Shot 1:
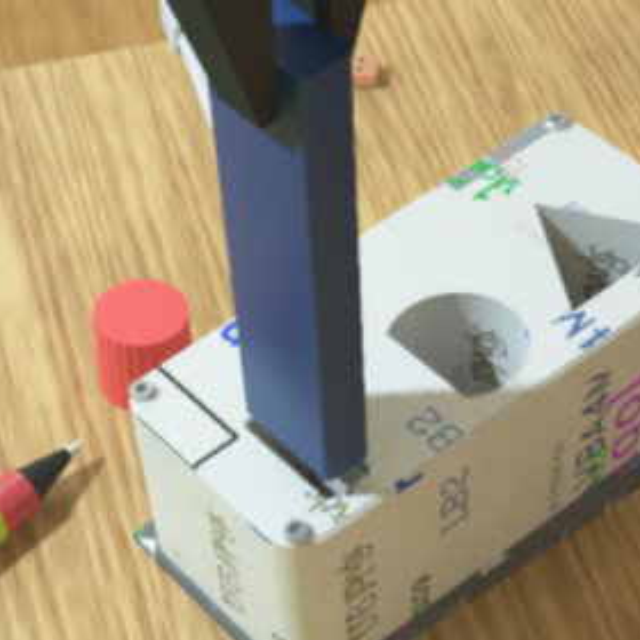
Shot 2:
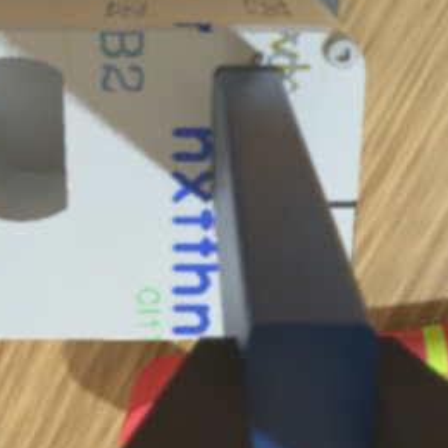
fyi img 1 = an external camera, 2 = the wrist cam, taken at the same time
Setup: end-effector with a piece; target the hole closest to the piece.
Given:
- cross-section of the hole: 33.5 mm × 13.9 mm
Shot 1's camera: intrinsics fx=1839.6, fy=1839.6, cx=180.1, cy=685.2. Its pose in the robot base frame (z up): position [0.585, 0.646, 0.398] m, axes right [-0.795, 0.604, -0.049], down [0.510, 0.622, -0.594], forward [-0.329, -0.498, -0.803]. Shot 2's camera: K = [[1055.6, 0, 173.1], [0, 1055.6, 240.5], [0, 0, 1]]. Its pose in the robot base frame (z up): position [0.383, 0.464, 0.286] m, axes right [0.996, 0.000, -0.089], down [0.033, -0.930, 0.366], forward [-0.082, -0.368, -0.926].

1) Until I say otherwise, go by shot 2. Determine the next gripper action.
It's lined up and straight, so guide it straight in.
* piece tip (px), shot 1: [306, 431]
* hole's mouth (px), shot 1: [307, 446]
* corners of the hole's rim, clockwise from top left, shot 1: [243, 423], [286, 394], [372, 469], [329, 499]
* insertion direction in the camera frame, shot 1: [0.12, 0.55, 0.83]
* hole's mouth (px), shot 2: [246, 142]
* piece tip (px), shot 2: [247, 149]
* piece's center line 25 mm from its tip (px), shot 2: [254, 187]
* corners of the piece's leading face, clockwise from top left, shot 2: [216, 71], [282, 71], [277, 223], [214, 222]
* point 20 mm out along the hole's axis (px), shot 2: [252, 170]
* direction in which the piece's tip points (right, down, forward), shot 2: [0.01, -0.37, 0.93]
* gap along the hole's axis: 5.6 mm
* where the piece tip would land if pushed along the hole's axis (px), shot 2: [246, 141]
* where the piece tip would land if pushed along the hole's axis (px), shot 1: [307, 446]
